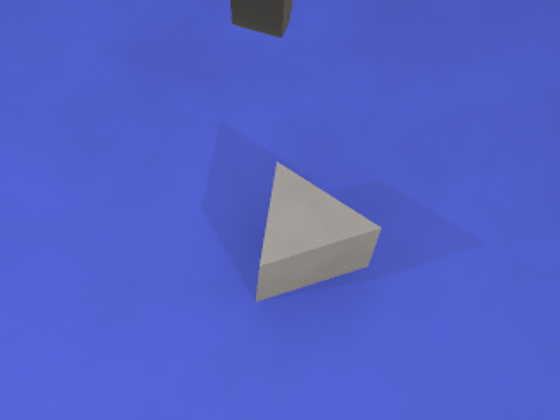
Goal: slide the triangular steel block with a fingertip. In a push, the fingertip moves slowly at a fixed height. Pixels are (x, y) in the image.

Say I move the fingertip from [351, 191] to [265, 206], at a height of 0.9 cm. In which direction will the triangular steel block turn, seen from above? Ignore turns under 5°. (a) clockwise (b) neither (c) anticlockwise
c
